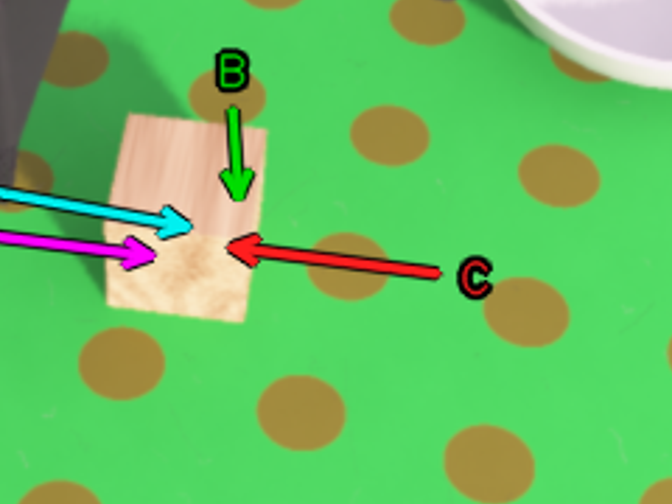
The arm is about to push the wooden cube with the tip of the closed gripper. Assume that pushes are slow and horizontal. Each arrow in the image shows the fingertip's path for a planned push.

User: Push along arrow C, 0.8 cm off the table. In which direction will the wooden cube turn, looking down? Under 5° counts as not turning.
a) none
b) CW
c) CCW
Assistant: a
